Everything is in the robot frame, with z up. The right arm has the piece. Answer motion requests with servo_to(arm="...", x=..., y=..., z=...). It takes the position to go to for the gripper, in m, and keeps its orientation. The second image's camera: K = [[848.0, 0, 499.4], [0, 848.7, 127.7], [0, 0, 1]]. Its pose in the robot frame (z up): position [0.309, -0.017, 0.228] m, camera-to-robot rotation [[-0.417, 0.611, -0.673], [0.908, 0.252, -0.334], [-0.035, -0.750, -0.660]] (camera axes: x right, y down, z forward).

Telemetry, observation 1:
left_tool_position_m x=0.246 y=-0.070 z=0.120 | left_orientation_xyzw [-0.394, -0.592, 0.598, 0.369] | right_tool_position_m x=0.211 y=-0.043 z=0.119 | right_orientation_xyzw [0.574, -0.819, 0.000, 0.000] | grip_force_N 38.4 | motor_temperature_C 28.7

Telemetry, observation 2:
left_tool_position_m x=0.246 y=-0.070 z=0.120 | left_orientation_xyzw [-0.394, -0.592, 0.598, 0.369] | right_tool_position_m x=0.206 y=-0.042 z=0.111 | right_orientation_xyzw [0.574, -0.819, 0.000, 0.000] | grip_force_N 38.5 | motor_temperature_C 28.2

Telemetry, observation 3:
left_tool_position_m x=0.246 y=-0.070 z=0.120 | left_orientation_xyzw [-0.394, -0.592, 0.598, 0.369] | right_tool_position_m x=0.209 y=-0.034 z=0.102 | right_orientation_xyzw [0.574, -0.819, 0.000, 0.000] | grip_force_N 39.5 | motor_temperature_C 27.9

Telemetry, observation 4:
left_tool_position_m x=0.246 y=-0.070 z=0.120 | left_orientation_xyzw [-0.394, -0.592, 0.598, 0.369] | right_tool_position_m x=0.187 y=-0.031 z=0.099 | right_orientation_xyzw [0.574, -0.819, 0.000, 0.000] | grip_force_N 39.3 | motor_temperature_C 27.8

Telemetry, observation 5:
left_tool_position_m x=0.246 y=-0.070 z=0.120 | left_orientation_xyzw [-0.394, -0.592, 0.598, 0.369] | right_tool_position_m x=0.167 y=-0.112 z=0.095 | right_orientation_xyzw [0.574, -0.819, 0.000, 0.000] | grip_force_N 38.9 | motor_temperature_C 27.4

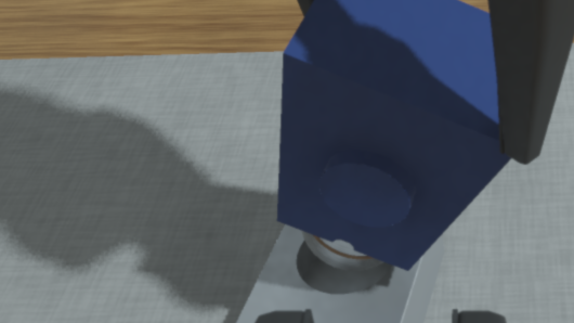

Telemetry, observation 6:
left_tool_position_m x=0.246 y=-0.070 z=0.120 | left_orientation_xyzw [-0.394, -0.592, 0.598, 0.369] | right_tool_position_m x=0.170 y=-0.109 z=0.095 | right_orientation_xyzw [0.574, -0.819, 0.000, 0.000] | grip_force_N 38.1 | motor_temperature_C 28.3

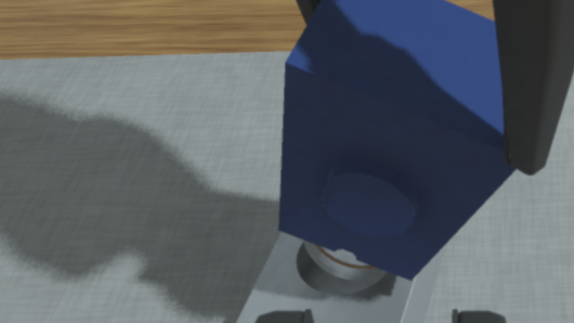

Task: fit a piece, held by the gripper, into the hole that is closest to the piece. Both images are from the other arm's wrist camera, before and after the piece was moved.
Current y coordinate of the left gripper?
-0.070
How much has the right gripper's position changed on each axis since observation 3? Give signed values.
x=-0.039 y=-0.075 z=-0.007
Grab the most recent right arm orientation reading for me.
[0.574, -0.819, 0.000, 0.000]
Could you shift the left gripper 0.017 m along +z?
servo_to(arm="left", x=0.246, y=-0.070, z=0.137)
